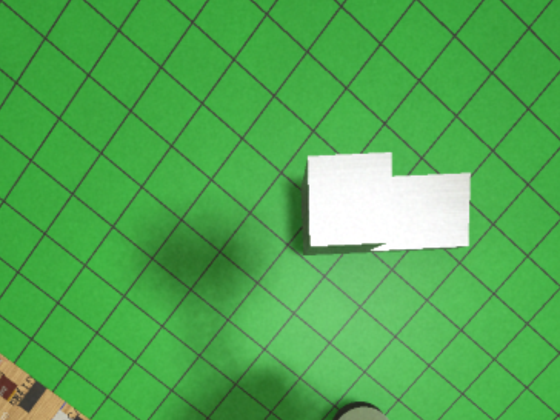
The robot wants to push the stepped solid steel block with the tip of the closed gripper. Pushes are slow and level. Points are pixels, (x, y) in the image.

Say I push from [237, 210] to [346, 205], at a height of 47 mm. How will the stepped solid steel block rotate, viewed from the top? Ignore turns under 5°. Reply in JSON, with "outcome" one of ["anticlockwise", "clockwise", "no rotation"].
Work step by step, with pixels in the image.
In the image, it goes mostly right.
The center of mass is at [363, 212]. Projected to the push's height, it's at [370, 205].
The push's line passes through the center of mass.
Pushing right, through the center of mass, slides it with almost no turn.
Answer: {"outcome": "no rotation"}
